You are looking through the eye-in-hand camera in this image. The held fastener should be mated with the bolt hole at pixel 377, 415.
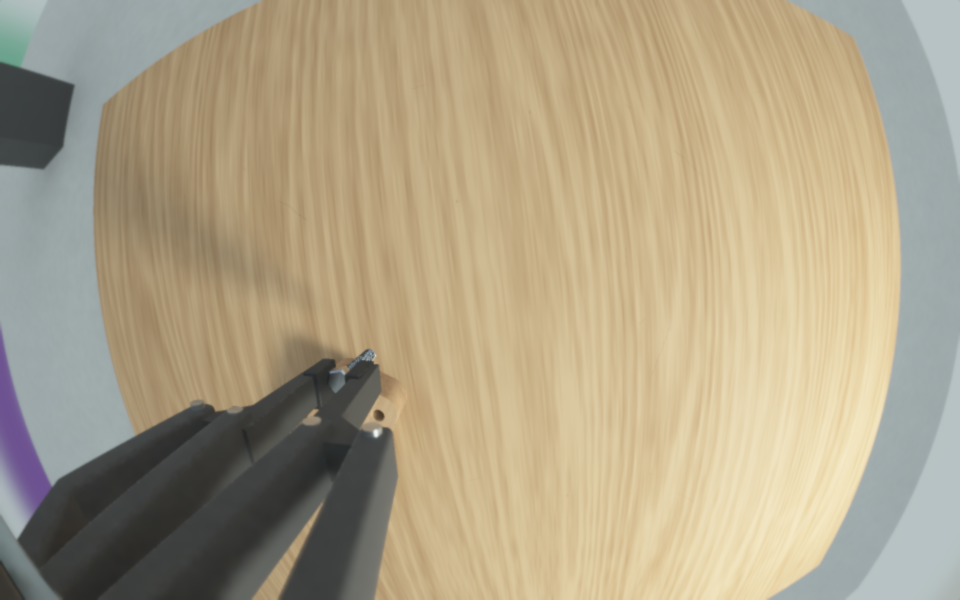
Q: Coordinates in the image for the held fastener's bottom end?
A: (369, 354)

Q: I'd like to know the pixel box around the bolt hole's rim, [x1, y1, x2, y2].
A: [372, 410, 383, 421]

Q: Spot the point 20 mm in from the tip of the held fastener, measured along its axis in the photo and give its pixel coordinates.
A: (355, 368)

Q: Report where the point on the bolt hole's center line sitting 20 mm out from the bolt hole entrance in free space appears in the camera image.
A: (366, 434)

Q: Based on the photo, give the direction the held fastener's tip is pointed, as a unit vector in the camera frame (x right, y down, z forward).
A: [0.00, -0.13, 0.99]

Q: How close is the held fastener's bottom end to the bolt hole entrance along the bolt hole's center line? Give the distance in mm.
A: 8.3 mm

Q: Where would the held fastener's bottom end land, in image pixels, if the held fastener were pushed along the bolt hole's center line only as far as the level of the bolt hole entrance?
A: (374, 349)

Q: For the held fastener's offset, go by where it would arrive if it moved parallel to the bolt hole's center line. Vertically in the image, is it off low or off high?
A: High

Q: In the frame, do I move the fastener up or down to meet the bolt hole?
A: down

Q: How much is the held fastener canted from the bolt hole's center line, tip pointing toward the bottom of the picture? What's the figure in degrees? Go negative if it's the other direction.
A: 0
